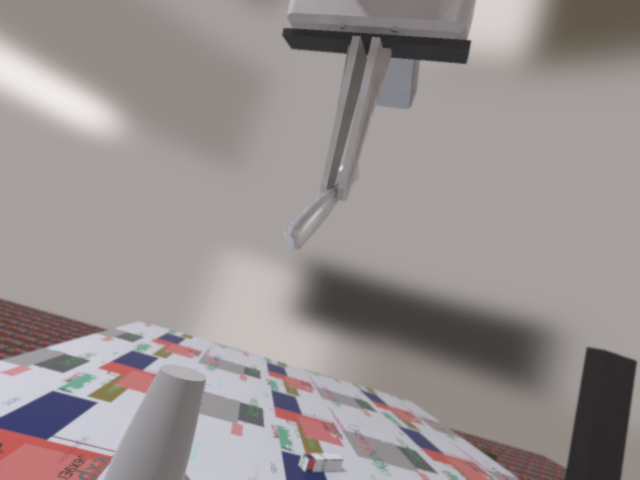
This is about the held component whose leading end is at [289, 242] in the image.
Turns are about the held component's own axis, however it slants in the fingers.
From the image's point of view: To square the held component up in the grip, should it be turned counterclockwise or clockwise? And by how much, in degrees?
Clockwise, 7°
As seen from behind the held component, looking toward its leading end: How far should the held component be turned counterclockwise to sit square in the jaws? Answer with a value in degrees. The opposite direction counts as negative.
+7
